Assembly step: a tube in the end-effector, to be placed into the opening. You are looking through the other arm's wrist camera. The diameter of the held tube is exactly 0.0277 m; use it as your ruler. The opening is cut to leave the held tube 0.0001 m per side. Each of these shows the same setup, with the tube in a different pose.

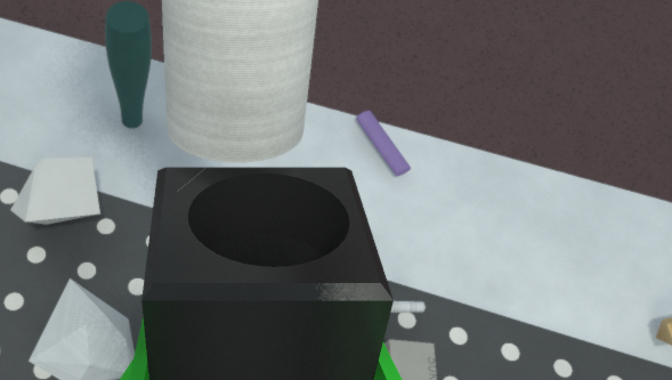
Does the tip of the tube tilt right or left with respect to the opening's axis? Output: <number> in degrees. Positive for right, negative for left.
0

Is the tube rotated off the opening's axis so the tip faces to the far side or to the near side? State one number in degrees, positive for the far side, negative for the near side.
0

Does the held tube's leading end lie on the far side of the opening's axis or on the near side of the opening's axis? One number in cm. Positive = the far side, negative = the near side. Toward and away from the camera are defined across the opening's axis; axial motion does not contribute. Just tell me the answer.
2.69
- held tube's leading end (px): (235, 127)

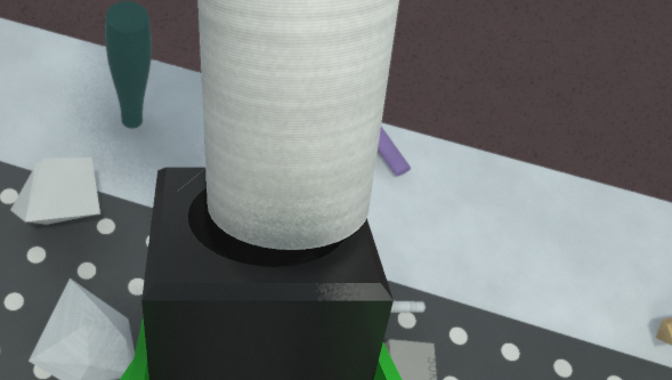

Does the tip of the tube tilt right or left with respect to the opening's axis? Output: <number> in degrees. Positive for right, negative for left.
2

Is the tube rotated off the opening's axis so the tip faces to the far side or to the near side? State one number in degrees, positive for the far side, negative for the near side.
-1

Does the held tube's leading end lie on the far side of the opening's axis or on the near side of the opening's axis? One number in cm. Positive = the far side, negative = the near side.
0.16
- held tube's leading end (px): (287, 201)

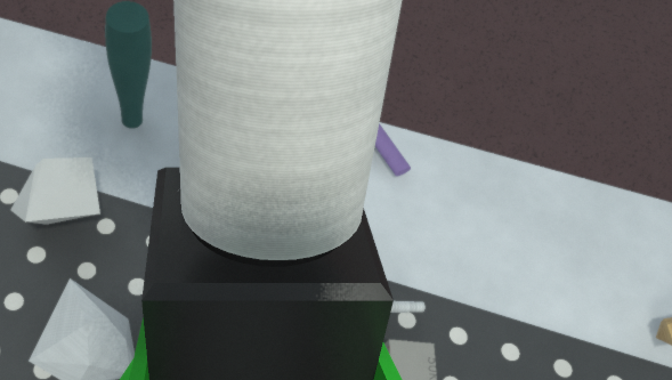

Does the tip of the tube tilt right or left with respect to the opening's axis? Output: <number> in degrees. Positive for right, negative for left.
0

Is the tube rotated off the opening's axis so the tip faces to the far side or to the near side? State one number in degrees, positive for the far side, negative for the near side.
0

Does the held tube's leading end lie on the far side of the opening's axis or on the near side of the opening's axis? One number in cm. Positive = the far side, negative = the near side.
-0.91
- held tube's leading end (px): (270, 203)

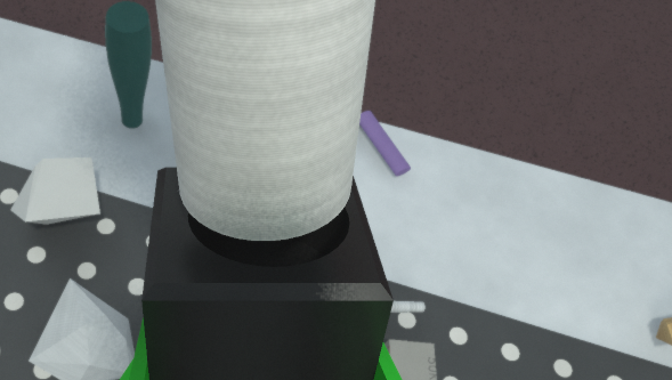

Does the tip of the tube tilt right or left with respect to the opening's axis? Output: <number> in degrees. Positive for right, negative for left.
3

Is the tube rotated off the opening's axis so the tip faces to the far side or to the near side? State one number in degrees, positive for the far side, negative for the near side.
7

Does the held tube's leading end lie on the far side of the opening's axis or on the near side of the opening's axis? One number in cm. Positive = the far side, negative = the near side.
-0.27
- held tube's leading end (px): (264, 181)

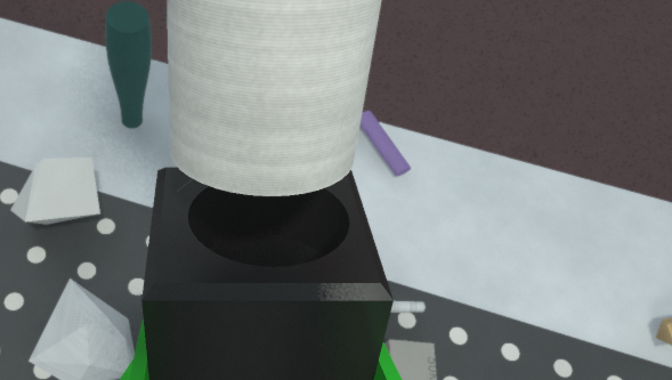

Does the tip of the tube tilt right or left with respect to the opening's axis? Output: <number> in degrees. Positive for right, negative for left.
-1

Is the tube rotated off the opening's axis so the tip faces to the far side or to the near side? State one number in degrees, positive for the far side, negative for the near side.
-3

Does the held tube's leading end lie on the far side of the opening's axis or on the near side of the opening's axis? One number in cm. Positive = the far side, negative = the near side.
-0.56
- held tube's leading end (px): (261, 150)

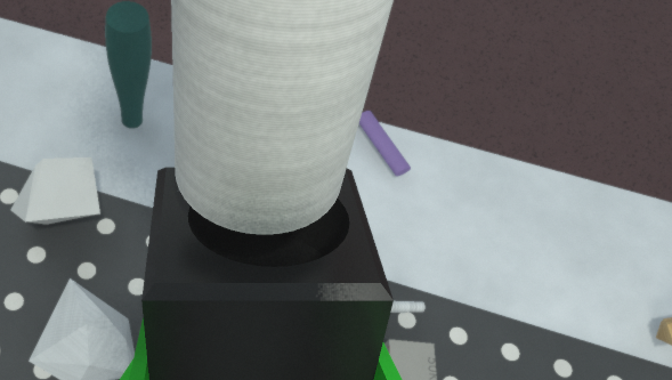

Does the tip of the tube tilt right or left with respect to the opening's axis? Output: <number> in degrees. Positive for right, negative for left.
-3

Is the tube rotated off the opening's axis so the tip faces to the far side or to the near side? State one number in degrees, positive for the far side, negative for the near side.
13

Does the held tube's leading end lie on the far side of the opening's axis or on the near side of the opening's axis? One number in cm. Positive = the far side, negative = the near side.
0.08
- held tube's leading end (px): (258, 170)

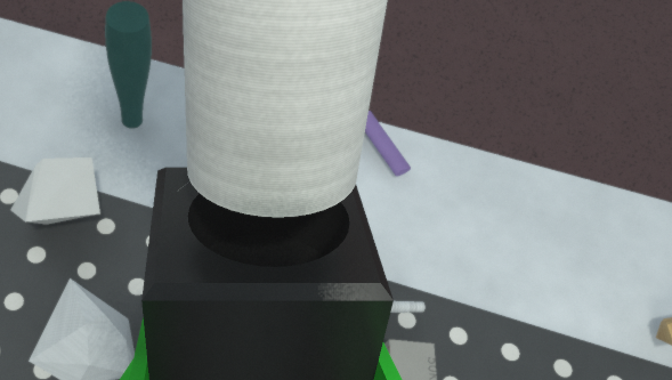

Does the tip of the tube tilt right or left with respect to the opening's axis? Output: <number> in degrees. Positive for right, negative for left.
0

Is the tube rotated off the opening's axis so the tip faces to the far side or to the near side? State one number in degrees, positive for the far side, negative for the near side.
0

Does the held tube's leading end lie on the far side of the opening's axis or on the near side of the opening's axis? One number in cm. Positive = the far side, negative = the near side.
0.00
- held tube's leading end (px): (271, 168)

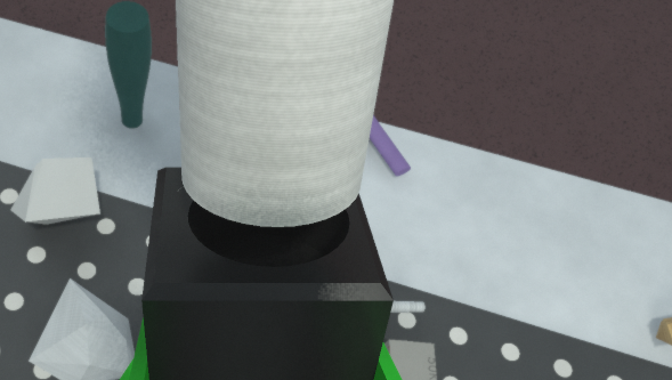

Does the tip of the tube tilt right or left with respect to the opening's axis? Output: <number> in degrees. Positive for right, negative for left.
0

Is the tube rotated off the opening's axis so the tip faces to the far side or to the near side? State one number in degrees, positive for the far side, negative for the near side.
0

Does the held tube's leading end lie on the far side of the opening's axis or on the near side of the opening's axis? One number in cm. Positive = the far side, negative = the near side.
-0.54
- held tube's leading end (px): (270, 174)
